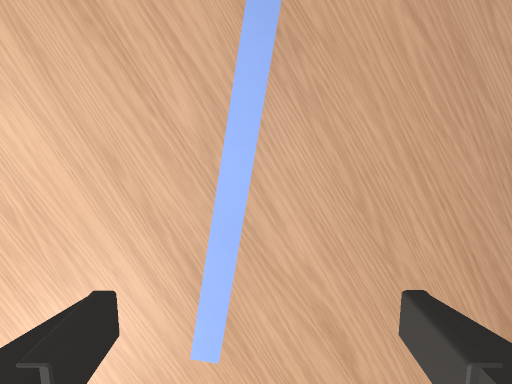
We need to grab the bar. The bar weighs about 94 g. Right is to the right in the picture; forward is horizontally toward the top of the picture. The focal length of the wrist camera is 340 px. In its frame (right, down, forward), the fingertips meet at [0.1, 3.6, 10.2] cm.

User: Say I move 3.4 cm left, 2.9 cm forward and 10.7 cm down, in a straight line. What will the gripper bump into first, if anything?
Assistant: Nothing

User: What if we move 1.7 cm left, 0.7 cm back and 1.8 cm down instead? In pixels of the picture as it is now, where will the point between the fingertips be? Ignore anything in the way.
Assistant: [209, 304]

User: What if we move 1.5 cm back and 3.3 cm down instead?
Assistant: [258, 306]

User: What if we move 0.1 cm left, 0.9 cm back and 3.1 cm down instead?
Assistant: [256, 293]

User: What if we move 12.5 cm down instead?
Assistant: [258, 214]

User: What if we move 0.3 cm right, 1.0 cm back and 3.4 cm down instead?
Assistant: [265, 292]

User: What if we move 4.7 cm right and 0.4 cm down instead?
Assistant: [410, 306]
